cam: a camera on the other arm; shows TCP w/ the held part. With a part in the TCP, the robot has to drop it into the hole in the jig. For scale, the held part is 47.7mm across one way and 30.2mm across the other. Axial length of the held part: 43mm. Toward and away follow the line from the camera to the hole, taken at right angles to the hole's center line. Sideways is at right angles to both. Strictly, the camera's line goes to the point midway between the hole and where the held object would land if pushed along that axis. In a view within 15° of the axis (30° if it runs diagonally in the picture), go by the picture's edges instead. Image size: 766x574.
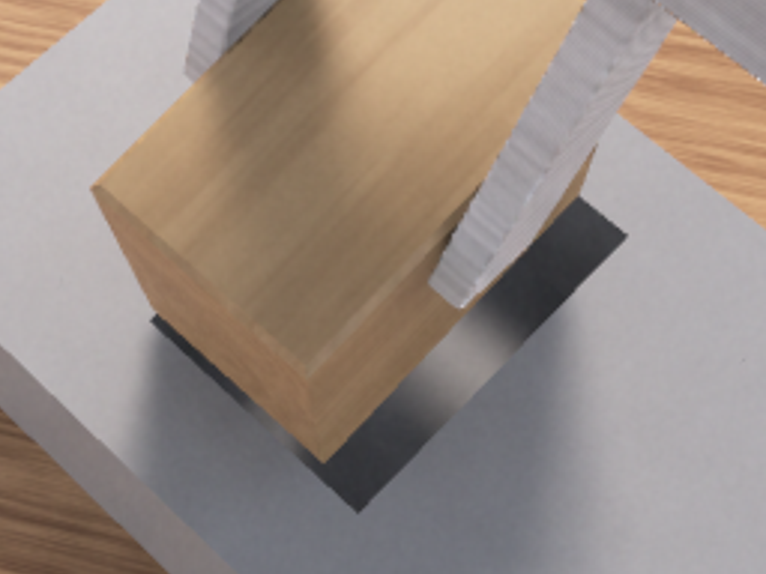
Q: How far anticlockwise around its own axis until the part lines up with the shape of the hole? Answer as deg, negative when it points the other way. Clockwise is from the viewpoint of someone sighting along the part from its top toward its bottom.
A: 0.0
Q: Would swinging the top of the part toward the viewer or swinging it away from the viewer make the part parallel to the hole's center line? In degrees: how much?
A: 7.9° away
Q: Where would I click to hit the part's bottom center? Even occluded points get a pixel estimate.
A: (363, 253)
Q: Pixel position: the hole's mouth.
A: (392, 277)
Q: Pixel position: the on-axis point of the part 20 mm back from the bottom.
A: (361, 195)
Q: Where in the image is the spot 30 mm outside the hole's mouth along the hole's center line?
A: (433, 168)
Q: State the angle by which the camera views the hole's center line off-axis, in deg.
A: 25.9
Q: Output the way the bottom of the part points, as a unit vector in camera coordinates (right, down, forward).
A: [0.14, 0.26, 0.95]
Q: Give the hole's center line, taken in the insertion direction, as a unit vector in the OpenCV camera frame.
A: [-0.01, 0.35, 0.94]
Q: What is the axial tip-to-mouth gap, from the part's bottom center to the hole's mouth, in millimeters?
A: 5.7
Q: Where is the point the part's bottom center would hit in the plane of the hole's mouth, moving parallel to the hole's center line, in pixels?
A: (358, 272)
